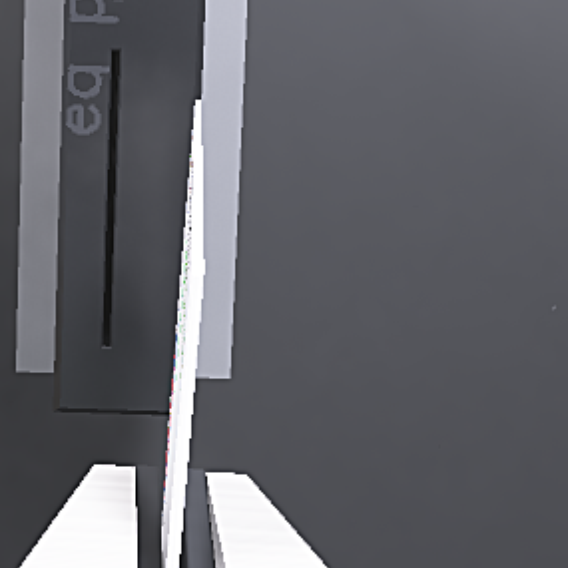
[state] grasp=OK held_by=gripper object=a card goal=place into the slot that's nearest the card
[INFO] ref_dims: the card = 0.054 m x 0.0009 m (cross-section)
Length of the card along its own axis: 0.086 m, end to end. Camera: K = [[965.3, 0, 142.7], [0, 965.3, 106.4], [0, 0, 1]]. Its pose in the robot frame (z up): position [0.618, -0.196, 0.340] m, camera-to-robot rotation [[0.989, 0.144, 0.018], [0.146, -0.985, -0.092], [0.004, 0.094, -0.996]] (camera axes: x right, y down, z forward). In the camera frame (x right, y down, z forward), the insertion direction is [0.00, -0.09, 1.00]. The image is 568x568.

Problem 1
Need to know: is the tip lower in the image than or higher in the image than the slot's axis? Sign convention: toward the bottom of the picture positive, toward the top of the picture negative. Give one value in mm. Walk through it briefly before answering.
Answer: Tip at [184, 266], slot at [110, 201]
Gap along the axis ≈ 21.2 mm
Pushed straight in, it lands at [178, 236]
Its miss has a component of 35.1 px toward the bottom of the picture
Scale that way ≈ 5.41 px/mm
Offset = 35.1 / 5.41 = 6.5 mm
=> +6.5

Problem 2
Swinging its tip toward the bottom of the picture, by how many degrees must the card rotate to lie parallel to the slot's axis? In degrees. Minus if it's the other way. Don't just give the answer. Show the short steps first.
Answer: Tip at [184, 266]
50 mm back along its center line: [177, 407]
If it were straight, that would be at [205, 385]
The difference has a component of 22.5 px toward the bottom of the picture
At about 8.88 px/mm, that's 22.5 / 8.88 = 2.5 mm
Its tail end leans asin(2.5 / 50) = 3° that way, so its tip points toward the top of the picture
=> +3

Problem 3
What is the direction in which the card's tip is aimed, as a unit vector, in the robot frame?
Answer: [0.05, 0.06, -1.00]

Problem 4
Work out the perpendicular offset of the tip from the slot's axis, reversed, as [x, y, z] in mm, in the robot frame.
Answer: [-13.2, 4.6, 0.0]

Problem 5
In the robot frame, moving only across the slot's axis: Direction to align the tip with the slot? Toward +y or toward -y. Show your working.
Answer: Move to the right ≈ -12.4 mm, along [0.99, 0.15, 0.00]
Move toward the bottom of the picture ≈ -6.5 mm, along [0.15, -0.99, 0.00]
y: -12.4 × 0.15 + -6.5 × -0.99 = 4.6 mm
=> +y

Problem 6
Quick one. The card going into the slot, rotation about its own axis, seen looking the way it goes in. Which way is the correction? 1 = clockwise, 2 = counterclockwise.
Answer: 2

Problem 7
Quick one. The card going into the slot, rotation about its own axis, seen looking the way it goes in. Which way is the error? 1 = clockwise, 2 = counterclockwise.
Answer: 1

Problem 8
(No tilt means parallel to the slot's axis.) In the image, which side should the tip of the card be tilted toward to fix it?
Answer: Left

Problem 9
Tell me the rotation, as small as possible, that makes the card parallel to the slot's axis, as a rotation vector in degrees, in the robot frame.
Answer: [-3, 3, 0]

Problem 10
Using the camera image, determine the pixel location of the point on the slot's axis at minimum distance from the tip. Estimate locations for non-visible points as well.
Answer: [107, 226]
